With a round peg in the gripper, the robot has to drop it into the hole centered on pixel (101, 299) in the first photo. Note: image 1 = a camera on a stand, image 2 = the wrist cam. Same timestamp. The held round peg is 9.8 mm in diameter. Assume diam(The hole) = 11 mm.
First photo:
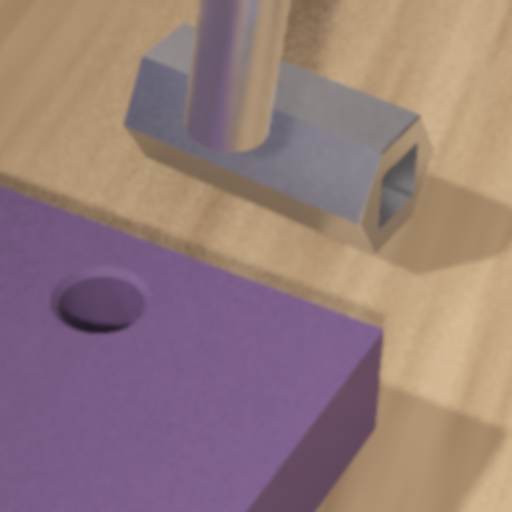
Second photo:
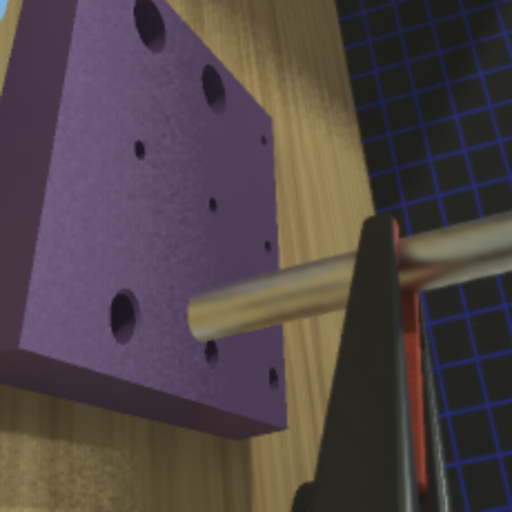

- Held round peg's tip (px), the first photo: [226, 125]
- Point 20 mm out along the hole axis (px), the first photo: [92, 171]
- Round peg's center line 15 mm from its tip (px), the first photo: [242, 14]
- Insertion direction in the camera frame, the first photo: [0.00, 0.69, 0.73]
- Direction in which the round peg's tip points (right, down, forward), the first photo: [-0.12, 0.67, 0.73]
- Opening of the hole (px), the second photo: [126, 317]
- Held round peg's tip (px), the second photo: [201, 315]
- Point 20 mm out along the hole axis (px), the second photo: [205, 297]
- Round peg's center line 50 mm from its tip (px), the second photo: [430, 259]
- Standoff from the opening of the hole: 26.3 mm
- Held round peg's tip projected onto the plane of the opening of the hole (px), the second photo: [86, 344]
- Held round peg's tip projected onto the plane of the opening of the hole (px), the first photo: [226, 297]
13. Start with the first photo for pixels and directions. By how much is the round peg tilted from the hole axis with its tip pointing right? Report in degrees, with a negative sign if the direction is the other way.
-7
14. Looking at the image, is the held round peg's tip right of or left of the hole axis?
Right
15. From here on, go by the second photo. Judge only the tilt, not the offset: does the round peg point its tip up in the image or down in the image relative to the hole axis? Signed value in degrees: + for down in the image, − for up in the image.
0
